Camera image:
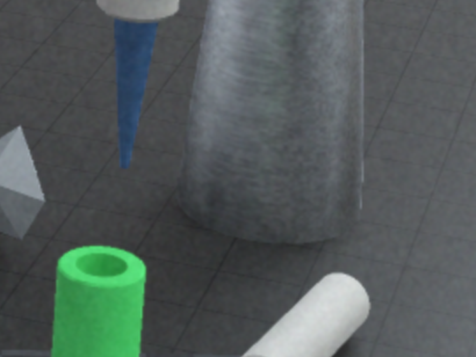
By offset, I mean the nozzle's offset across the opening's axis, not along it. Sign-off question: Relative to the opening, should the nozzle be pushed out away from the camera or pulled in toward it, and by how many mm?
Out away from the camera, 3.0 mm
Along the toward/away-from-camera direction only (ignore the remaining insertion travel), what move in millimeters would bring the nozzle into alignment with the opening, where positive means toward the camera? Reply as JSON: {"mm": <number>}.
{"mm": -3.0}
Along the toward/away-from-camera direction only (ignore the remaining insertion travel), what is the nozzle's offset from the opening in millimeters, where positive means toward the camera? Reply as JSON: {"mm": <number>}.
{"mm": 3.0}
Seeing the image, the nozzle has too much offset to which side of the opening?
The right
